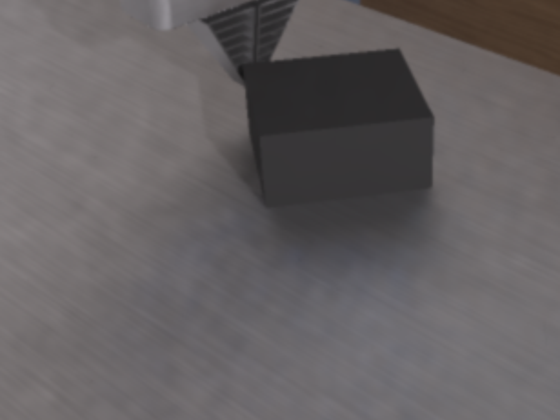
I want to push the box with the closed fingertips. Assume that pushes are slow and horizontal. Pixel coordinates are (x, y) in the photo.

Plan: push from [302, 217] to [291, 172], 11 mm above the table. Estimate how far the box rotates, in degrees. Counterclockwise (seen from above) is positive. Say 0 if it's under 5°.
-18
